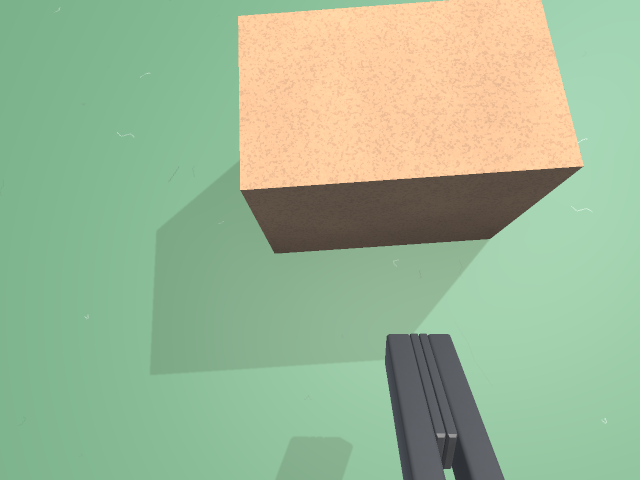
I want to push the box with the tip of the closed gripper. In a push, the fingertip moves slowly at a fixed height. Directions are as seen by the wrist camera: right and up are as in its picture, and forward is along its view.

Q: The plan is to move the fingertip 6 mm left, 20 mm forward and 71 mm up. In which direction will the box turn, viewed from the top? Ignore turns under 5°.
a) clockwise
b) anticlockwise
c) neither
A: c

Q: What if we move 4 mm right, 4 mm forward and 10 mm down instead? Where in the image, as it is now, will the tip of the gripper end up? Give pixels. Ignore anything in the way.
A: [425, 379]

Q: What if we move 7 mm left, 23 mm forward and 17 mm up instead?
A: [380, 282]

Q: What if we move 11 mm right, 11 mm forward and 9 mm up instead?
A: [443, 309]

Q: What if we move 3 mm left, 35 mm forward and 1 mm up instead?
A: [386, 322]

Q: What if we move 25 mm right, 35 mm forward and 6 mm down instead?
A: [462, 339]

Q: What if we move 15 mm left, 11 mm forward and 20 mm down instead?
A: [359, 404]

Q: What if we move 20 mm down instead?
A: [416, 420]
